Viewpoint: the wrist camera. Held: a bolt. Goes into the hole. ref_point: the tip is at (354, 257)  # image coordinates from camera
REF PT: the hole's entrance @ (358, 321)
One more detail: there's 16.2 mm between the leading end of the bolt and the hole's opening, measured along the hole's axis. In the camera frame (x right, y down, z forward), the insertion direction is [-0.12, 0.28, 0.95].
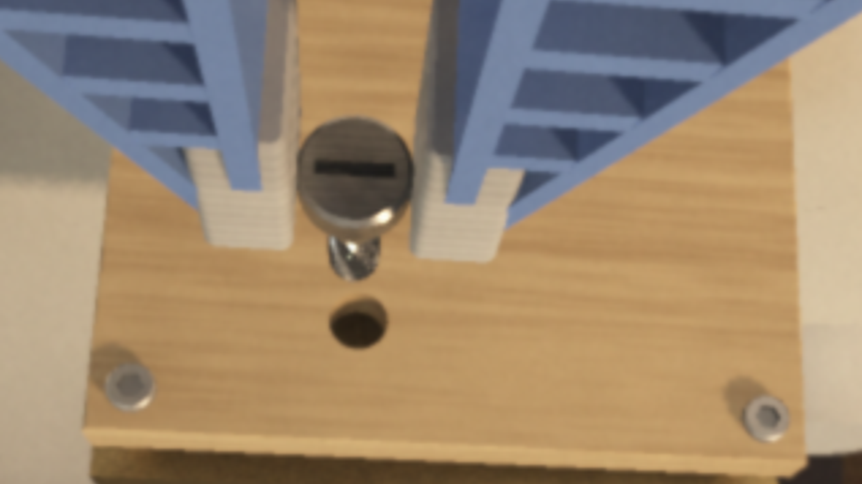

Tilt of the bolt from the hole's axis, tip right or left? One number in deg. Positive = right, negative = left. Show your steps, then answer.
Tip at (354, 257)
30 mm back along its center line: (355, 175)
If it were straight, that would be at (360, 150)
The difference has a component of 3.8 px left
At about 10.35 px/mm, that's 3.8 / 10.35 = 0.4 mm
Its rear end leans asin(0.4 / 30) = 1° that way, so its tip points right
So: 1
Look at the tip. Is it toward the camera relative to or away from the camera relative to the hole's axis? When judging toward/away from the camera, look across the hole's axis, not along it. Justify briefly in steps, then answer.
Tip at (354, 257), hole at (358, 321)
Gap along the axis ≈ 16.2 mm
Pushed straight in, it lands at (351, 302)
Its miss has a component of 18.1 px away from the camera
Scale that way ≈ 7.49 px/mm
Offset = 18.1 / 7.49 = 2.4 mm
So: Away
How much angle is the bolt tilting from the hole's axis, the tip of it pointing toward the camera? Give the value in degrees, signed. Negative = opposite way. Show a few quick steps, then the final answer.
Tip at (354, 257)
30 mm back along its center line: (355, 175)
If it were straight, that would be at (360, 150)
The difference has a component of 24.8 px toward the camera
At about 9.47 px/mm, that's 24.8 / 9.47 = 2.6 mm
Its rear end leans asin(2.6 / 30) = 5° that way, so its tip points away from the camera
So: -5
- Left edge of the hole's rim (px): (328, 318)
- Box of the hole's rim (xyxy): [328, 292, 388, 349]
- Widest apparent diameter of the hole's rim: 60 px
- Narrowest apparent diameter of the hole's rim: 56 px
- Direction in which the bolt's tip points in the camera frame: [-0.11, 0.20, 0.97]
